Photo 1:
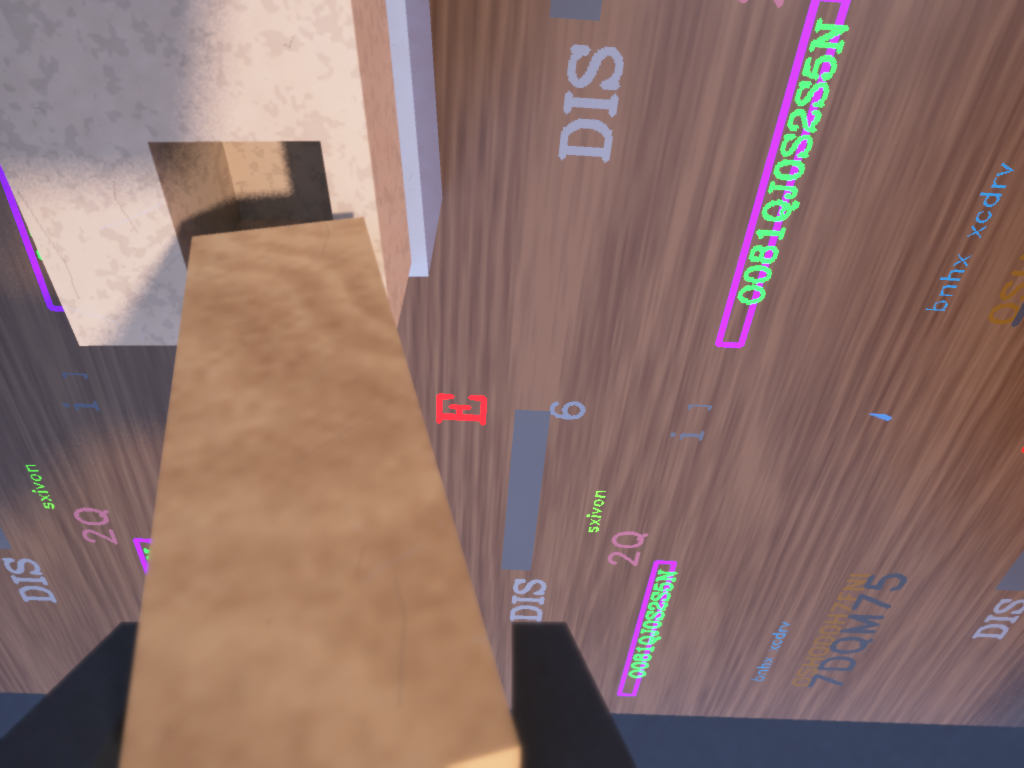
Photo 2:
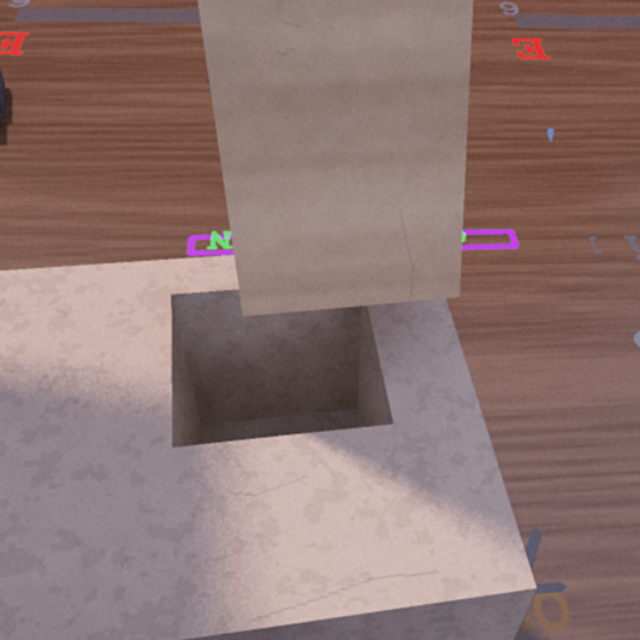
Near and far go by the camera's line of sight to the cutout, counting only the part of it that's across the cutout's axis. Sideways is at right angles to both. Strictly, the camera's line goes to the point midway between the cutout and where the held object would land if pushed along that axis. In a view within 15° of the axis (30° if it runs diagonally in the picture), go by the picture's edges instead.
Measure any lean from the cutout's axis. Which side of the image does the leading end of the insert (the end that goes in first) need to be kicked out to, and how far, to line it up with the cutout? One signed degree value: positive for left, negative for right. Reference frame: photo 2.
2°
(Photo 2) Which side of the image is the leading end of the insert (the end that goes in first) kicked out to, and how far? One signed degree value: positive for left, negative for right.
-2°
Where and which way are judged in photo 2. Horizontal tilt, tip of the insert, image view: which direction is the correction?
Left
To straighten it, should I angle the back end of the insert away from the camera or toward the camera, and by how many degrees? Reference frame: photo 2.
Toward the camera, 16 degrees
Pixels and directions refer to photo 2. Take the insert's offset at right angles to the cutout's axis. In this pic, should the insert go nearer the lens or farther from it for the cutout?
Nearer
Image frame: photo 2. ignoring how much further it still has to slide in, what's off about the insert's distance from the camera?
it's too far
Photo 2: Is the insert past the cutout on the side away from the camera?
Yes
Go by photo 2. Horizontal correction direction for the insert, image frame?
left
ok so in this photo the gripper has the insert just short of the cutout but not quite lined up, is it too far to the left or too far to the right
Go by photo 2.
too far to the right
